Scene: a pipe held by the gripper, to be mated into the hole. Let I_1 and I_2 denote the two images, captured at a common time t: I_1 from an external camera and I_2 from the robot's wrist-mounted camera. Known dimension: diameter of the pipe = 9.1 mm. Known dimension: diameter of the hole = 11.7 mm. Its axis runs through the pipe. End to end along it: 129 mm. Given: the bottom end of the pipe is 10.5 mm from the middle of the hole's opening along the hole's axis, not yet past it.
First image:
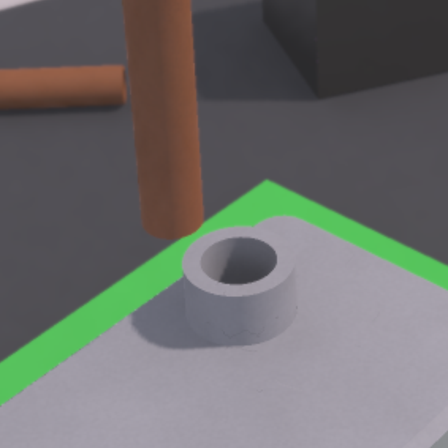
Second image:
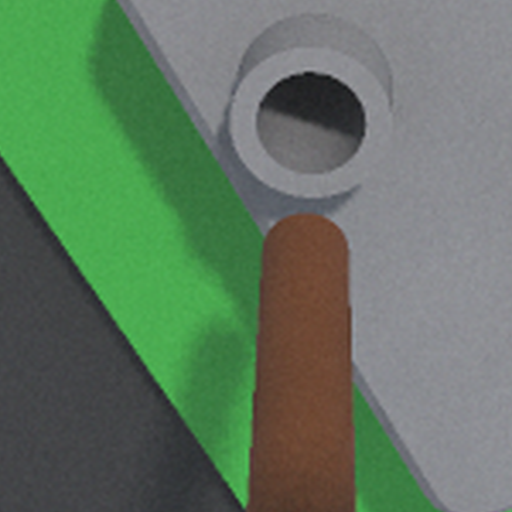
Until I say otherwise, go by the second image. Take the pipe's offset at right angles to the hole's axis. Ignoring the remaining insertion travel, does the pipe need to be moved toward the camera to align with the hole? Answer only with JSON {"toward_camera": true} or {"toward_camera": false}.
{"toward_camera": true}
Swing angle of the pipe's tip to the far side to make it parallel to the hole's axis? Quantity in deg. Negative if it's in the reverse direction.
0
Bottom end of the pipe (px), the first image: (172, 219)
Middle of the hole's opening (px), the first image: (238, 260)
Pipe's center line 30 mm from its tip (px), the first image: (159, 48)
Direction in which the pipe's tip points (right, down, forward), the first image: [-0.02, 0.83, 0.56]
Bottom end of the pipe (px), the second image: (305, 252)
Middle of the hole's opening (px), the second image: (311, 124)
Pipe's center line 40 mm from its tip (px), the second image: (301, 475)
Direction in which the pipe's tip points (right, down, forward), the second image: [0.01, -0.55, 0.84]
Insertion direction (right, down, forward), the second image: [0.05, -0.54, 0.84]
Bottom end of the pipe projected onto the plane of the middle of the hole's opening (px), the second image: (309, 206)
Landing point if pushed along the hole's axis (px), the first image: (177, 275)
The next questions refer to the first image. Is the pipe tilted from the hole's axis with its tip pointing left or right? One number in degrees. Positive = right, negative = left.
0
